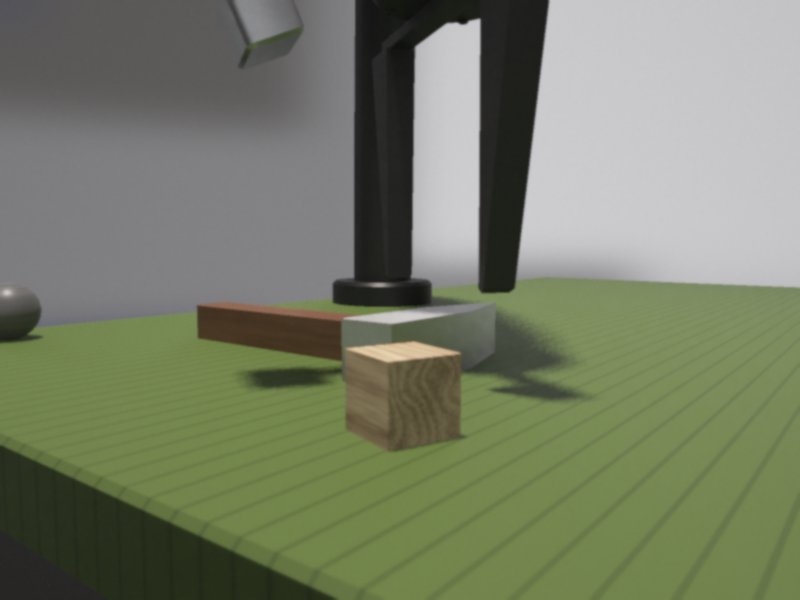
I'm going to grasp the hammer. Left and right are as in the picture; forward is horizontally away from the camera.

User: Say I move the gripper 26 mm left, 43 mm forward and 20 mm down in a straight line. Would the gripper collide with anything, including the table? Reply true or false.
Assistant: true
